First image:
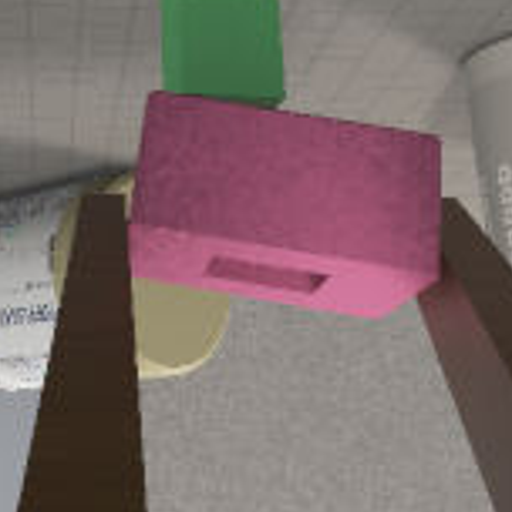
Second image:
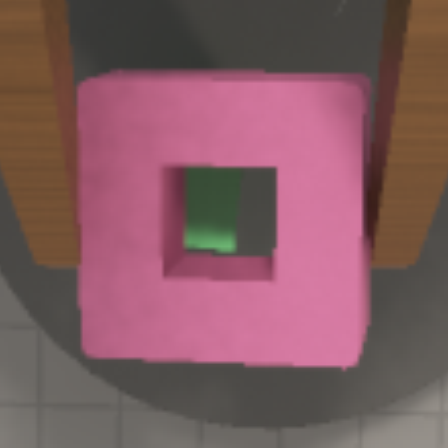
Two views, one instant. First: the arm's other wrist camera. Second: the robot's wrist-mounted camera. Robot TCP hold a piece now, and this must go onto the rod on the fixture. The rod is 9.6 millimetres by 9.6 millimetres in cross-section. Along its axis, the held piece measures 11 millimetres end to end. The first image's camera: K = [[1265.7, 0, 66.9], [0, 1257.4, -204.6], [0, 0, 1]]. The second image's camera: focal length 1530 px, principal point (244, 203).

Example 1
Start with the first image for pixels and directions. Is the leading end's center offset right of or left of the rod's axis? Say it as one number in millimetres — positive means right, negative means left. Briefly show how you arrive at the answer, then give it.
Leading end at (275, 148), rod at (222, 110)
Gap along the axis ≈ 3.6 mm
Pushed straight on, it lands at (272, 110)
Its miss has a component of 49.7 px right
Scale that way ≈ 10.79 px/mm
Offset = 49.7 / 10.79 = 4.6 mm
Final answer: 4.6

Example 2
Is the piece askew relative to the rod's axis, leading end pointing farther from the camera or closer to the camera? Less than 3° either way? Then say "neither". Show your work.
Leading end at (275, 148)
10 mm back along its center line: (265, 260)
If it were straight, that would be at (283, 262)
The difference has a component of 0.6 px closer to the camera
At about 1.9 px/mm, that's 0.6 / 1.9 = 0.3 mm
Its rear end leans asin(0.3 / 10) = 2° that way, so its leading end points farther from the camera
Final answer: neither

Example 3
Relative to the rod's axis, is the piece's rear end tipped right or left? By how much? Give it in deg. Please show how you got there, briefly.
Leading end at (275, 148)
10 mm back along its center line: (265, 260)
If it were straight, that would be at (283, 262)
The difference has a component of 17.4 px left
At about 11.46 px/mm, that's 17.4 / 11.46 = 1.5 mm
Its rear end leans asin(1.5 / 10) = 9° that way, so its leading end points right
Final answer: Left, 9°

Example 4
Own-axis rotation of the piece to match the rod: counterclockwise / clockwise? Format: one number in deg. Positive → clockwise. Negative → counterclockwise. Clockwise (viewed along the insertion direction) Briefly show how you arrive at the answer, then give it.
Across its leading end, its midline runs from (141, 127) to (411, 171)
Matched to the rod, that would run from (143, 123) to (407, 174)
So it's rolled about 6° counterclockwise
Final answer: 6

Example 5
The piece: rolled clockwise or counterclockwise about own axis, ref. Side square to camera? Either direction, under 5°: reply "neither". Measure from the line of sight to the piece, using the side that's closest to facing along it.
Clockwise

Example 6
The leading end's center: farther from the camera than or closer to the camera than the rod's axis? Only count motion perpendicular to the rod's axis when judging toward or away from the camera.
Farther

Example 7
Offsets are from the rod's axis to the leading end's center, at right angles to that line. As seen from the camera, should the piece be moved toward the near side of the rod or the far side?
near
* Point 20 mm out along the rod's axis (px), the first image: (234, 340)
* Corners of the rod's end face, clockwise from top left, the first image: (181, 93), (286, 97), (261, 125), (163, 121)
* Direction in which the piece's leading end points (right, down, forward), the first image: [0.17, -0.85, 0.49]
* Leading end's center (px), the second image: (237, 203)
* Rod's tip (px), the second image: (189, 197)
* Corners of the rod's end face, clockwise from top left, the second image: (144, 142), (244, 153), (233, 251), (134, 240)
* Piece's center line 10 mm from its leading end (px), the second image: (220, 221)
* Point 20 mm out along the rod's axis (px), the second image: (183, 235)
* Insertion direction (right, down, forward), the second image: [-0.01, -0.16, 0.99]
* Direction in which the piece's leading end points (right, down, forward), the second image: [0.14, -0.15, 0.98]
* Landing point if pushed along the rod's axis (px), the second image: (237, 197)

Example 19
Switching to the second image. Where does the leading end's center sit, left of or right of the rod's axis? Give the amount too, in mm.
Right, 4.6 mm

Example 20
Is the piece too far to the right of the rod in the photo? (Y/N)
Y
